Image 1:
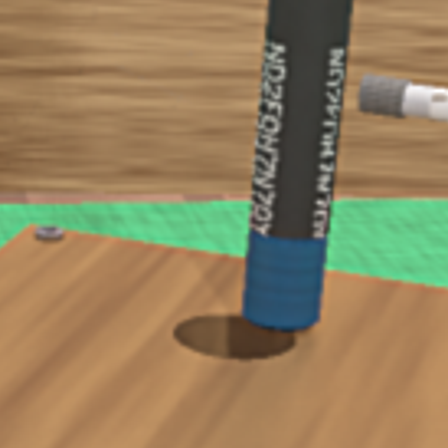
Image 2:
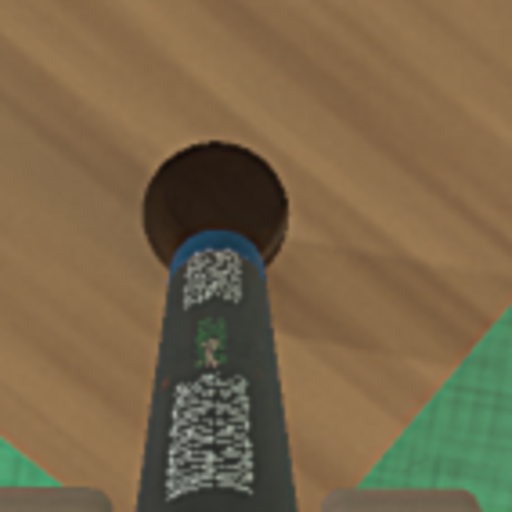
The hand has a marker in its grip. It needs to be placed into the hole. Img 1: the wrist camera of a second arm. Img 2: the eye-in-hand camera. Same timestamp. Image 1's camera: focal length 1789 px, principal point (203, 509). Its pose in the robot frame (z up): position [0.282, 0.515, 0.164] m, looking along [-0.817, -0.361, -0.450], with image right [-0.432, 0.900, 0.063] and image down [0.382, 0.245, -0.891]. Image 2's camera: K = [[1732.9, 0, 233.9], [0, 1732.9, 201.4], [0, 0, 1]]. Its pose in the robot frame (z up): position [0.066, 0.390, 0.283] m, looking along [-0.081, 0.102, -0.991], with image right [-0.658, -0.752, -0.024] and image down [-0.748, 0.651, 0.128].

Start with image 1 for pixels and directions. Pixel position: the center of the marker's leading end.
(280, 321)

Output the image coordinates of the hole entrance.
(234, 336)

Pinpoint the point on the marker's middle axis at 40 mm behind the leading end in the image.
(305, 53)

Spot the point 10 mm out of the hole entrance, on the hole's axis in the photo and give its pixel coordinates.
(239, 273)

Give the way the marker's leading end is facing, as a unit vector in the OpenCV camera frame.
[-0.07, 0.91, 0.41]

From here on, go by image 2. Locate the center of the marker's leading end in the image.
(217, 275)

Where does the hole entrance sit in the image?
(215, 214)

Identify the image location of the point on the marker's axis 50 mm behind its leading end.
(217, 376)

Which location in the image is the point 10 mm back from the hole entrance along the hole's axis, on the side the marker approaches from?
(212, 225)

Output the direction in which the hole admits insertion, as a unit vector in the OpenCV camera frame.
[0.02, -0.13, 0.99]

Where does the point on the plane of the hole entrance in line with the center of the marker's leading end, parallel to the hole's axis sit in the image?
(217, 273)

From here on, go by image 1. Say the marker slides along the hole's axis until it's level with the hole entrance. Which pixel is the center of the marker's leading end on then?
(279, 331)

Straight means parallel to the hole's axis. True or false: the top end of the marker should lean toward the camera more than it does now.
True

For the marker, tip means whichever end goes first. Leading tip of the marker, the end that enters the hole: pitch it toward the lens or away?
Away

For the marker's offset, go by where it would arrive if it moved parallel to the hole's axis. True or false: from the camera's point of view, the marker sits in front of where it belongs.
False

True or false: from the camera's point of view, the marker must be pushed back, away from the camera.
False
